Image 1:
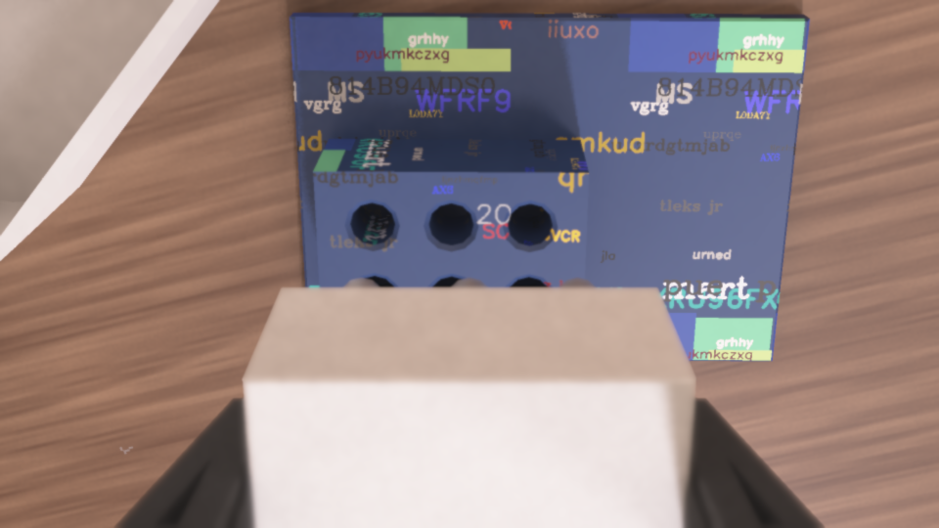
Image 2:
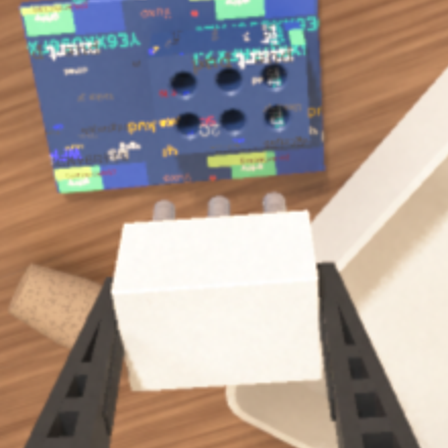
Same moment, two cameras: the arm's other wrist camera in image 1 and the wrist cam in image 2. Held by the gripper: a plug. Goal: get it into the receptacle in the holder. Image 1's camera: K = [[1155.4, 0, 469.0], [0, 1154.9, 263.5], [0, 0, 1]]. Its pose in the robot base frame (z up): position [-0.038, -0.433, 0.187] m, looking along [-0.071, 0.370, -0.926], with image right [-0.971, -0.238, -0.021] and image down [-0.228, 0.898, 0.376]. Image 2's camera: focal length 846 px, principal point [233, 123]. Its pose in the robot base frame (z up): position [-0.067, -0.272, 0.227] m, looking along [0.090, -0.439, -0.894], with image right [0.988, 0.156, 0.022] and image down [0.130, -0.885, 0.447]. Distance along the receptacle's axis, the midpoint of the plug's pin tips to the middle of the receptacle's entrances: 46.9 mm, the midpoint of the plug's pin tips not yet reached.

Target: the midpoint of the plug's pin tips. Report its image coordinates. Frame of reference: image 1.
[469, 347]

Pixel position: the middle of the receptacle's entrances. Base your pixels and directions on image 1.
[451, 262]

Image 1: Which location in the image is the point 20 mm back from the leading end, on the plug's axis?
[469, 431]

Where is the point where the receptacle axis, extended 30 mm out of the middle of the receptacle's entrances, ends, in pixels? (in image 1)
[443, 349]

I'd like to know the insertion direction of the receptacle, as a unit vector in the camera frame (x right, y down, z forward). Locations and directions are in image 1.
[0.02, -0.38, 0.93]

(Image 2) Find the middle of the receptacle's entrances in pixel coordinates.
[231, 101]

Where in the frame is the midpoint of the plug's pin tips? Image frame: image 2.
[221, 227]

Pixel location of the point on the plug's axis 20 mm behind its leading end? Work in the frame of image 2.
[221, 286]

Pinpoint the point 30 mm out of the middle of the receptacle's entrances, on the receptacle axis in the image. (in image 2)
[233, 155]

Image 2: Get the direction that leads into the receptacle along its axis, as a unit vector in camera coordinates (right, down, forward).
[-0.02, -0.45, 0.89]

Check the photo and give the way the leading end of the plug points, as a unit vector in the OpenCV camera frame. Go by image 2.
[-0.01, -0.48, 0.88]

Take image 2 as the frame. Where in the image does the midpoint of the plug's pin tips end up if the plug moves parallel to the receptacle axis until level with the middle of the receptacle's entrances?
[220, 131]

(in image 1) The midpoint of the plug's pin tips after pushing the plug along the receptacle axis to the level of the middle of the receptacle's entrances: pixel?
[475, 209]

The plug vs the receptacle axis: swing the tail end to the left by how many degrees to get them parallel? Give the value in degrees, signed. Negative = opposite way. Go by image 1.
1

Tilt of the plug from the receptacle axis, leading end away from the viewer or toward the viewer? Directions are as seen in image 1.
Away

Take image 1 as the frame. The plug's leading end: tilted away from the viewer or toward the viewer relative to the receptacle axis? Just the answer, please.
Away

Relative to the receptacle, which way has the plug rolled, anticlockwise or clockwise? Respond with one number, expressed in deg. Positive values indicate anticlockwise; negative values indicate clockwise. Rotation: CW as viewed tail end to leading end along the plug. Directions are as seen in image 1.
0

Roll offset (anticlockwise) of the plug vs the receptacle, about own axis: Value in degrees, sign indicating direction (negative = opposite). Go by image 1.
0

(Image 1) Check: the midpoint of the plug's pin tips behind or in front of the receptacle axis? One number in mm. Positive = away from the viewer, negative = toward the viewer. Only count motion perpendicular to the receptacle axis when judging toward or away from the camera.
-9

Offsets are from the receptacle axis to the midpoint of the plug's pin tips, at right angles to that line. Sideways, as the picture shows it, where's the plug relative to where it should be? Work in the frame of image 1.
Too far right

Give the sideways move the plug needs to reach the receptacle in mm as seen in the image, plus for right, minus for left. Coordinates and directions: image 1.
-3 mm

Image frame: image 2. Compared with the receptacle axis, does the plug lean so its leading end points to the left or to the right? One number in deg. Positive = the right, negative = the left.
1

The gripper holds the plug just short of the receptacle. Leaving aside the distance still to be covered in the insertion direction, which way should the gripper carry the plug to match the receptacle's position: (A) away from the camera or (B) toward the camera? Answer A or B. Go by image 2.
B
